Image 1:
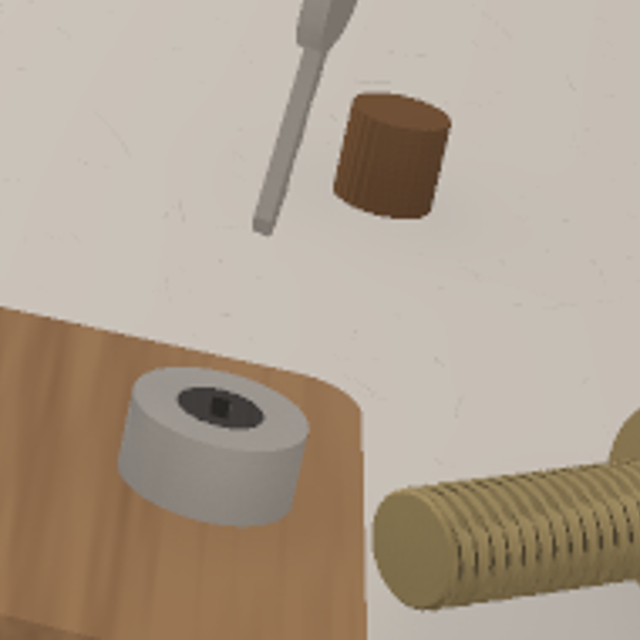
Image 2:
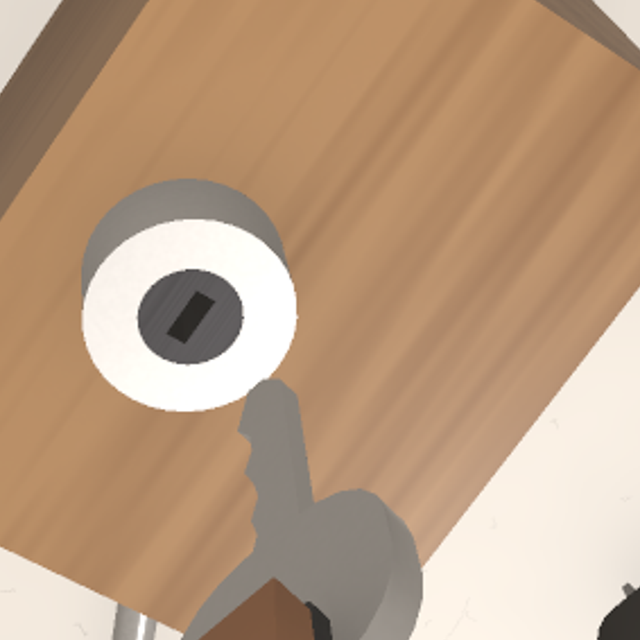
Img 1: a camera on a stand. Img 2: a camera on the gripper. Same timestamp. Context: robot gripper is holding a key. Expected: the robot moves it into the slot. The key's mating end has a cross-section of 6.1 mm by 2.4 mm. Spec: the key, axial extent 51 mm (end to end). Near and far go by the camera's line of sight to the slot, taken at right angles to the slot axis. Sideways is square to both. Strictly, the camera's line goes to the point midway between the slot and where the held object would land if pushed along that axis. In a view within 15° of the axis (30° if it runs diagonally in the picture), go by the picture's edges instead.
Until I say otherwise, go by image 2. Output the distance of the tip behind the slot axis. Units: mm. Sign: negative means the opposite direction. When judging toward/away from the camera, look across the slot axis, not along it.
-7
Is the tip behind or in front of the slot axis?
In front
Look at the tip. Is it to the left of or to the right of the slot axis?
Right
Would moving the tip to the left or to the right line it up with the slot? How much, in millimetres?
Left, 6 mm
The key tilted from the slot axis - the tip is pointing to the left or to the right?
Right
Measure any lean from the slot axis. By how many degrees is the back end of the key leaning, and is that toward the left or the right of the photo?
2°, toward the left.
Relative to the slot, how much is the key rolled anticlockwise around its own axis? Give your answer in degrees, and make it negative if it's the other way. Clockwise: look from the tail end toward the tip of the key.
-14
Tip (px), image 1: (262, 231)
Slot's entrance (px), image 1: (220, 408)
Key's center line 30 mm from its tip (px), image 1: (322, 31)
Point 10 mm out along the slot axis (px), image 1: (234, 344)
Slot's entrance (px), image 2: (190, 317)
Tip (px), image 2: (263, 393)
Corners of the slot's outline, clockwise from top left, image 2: (196, 290), (215, 301), (185, 343), (165, 333)
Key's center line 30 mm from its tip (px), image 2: (283, 564)
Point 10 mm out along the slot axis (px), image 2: (196, 359)
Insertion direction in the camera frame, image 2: [-0.16, -0.34, 0.93]
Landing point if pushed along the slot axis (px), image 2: (235, 256)
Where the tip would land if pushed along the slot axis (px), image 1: (217, 435)
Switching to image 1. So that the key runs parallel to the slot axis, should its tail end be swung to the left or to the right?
Left
